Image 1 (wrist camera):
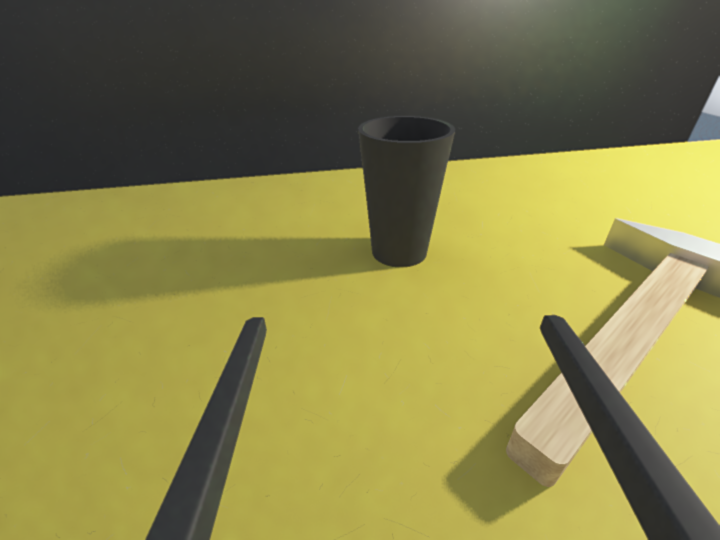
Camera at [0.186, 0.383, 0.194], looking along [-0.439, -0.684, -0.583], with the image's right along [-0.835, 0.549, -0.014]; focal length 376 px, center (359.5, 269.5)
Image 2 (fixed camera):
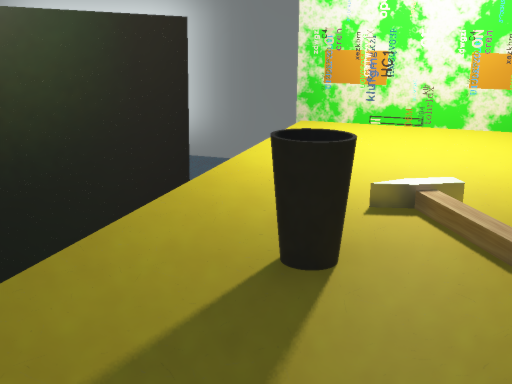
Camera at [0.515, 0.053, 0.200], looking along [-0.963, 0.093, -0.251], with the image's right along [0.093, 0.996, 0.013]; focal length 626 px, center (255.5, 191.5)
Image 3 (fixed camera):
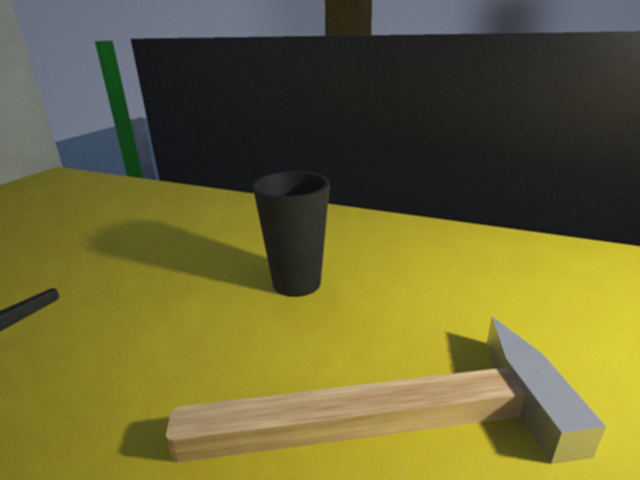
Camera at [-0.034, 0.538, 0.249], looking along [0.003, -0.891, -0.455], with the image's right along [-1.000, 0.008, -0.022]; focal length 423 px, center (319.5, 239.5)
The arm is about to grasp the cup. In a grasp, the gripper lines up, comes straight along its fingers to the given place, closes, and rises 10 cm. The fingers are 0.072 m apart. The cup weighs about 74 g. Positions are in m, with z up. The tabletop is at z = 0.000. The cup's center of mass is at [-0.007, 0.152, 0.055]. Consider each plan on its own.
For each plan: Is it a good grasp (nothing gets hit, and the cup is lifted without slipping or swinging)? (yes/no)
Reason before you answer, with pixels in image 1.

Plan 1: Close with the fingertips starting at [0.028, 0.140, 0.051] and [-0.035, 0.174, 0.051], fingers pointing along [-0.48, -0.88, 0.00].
Open fingertips: [360, 207] and [444, 203]
Their height above the table: 0.051 m
Way in: clear.
The fingers overlap it by 0.025 m from their tips.
Width at the pads: 0.059 m
Once gripped, the pads press on it about 10° from head-on.
Weight: about 74 g
Center of mass: [402, 197]
The pads can hold that.
Answer: yes

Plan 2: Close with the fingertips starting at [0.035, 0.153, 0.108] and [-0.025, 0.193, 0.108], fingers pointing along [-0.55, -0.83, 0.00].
Open fingertips: [362, 145] and [461, 144]
Their height above the table: 0.108 m
Way in: clear.
The fingers overlap it by 0.013 m from their tips.
They meet a corner or a slope.
That's too steep for friction to hold.
Answer: no
